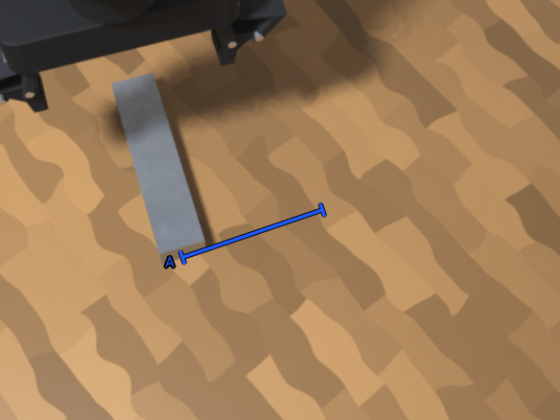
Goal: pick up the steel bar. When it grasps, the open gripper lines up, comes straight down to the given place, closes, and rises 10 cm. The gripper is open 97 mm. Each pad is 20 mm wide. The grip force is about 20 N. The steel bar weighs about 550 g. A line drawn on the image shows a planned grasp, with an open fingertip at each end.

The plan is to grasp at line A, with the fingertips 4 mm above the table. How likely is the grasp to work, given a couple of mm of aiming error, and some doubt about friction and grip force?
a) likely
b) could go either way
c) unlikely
c
